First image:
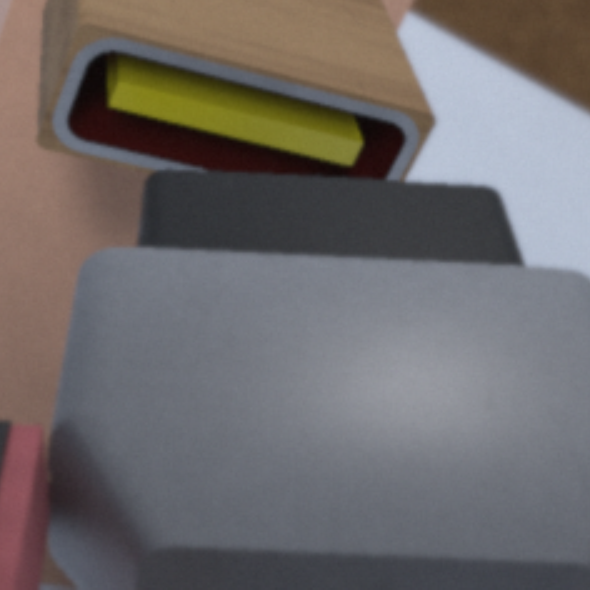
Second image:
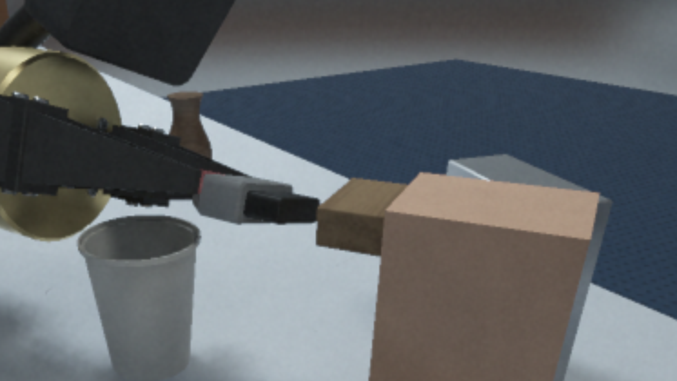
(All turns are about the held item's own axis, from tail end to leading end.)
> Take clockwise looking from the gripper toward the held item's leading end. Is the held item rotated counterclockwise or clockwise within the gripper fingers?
clockwise
